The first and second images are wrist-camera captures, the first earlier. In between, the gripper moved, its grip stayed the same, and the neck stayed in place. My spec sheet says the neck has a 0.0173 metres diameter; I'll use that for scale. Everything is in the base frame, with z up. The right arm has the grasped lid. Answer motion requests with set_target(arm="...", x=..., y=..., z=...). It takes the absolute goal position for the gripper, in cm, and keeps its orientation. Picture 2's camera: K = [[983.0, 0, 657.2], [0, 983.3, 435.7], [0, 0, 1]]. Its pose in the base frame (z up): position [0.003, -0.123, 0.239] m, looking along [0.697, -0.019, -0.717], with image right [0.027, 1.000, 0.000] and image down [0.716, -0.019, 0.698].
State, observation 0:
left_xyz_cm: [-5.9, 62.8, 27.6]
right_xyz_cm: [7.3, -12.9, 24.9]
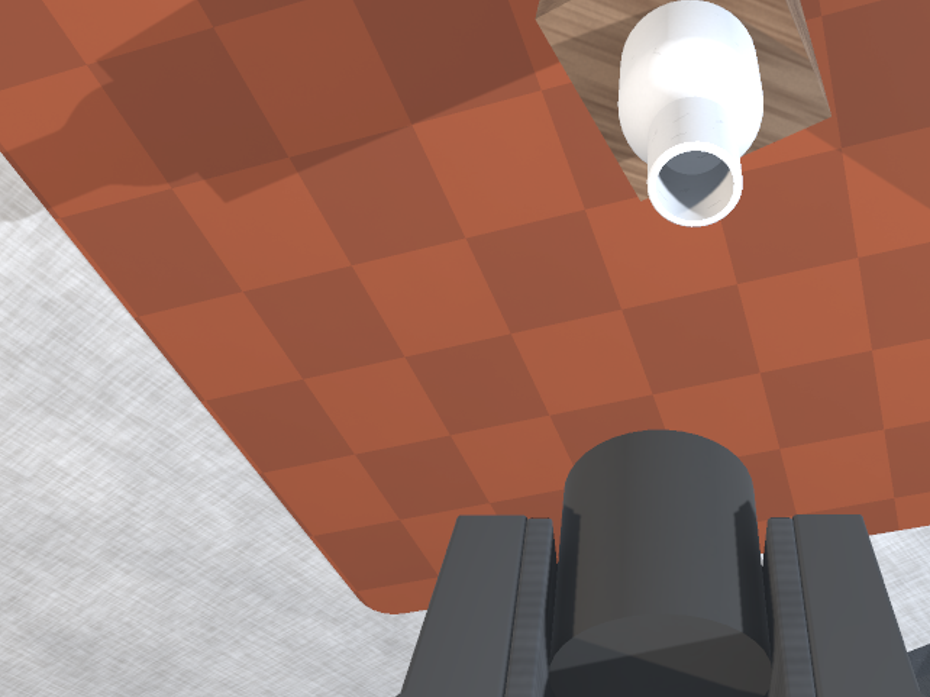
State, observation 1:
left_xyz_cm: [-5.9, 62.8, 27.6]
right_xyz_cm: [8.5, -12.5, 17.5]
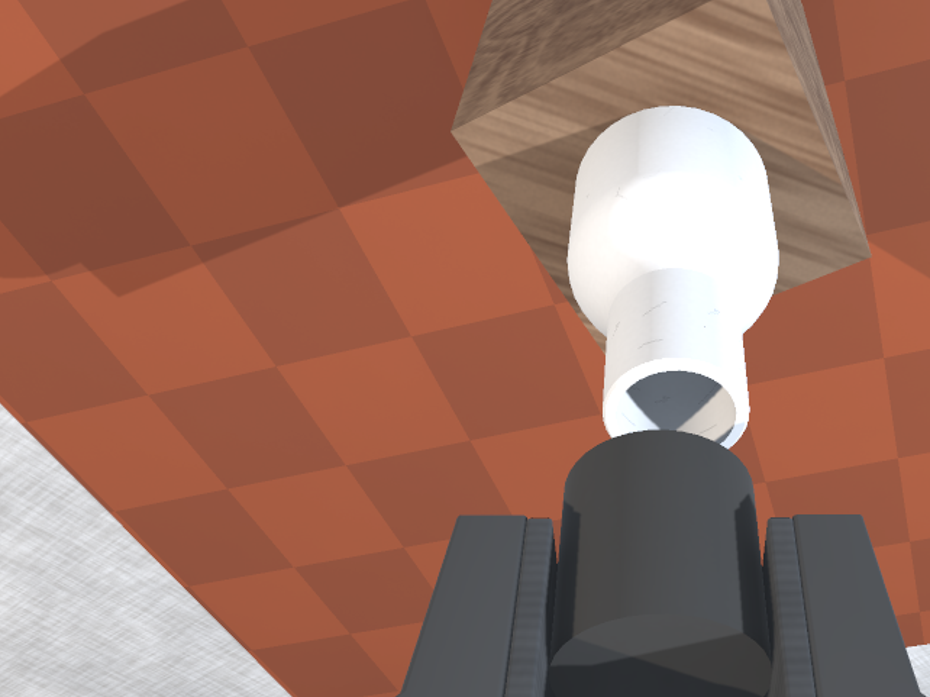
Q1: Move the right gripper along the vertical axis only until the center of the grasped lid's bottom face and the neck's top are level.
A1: set_target(arm="right", x=8.5, y=-12.5, z=16.5)

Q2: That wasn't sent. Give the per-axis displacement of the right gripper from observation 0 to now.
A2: [1.2, 0.4, -7.4]
